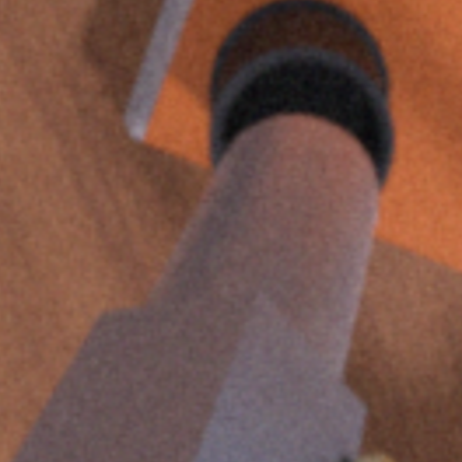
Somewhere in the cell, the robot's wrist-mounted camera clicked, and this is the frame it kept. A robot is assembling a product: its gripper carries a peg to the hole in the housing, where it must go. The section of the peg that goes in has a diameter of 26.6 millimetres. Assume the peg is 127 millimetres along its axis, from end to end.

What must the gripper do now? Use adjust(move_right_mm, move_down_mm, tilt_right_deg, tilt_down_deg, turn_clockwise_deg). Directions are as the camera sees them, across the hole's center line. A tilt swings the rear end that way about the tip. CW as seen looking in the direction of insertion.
adjust(0.7, -1.4, 7, -4, 0)
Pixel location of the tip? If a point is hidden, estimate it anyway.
[298, 193]
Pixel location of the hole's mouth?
[301, 144]
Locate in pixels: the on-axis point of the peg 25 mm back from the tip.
[277, 249]
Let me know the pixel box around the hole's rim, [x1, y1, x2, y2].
[221, 61, 381, 223]
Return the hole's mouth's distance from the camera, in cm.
27.0 cm
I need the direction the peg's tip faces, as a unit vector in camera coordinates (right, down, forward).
[0.12, -0.52, 0.85]
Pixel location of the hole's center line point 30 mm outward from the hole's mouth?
[303, 186]
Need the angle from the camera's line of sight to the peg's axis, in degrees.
20
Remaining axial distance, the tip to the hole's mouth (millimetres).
Unclear when looking along the axis: roughly 21 to 49 mm. A side view would help.
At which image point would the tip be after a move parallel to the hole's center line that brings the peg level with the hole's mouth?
[297, 152]
